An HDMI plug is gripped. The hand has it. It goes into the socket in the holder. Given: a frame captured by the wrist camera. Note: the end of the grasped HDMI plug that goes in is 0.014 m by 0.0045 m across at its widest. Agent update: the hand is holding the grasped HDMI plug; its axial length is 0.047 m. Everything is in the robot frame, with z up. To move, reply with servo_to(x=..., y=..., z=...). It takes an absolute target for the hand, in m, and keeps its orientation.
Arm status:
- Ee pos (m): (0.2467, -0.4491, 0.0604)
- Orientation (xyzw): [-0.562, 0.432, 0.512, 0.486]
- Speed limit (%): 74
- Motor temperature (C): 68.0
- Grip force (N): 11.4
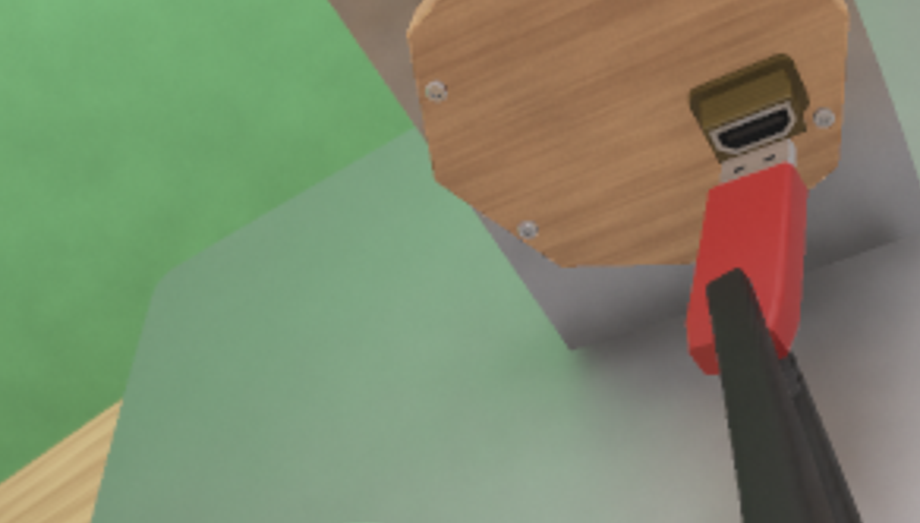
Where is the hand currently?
(0.2467, -0.4491, 0.0604)
